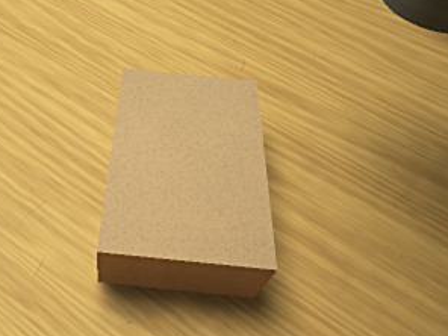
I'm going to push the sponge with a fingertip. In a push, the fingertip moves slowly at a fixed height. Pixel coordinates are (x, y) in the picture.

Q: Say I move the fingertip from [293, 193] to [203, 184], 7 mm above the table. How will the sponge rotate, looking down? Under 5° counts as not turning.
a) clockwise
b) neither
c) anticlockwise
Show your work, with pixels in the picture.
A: In the picture, it goes mostly left.
The center of mass is at [183, 173]. Projected to the push's height, it's at [180, 183].
The push's line passes through the center of mass.
Pushing left, through the center of mass, slides it with almost no turn.
Answer: b
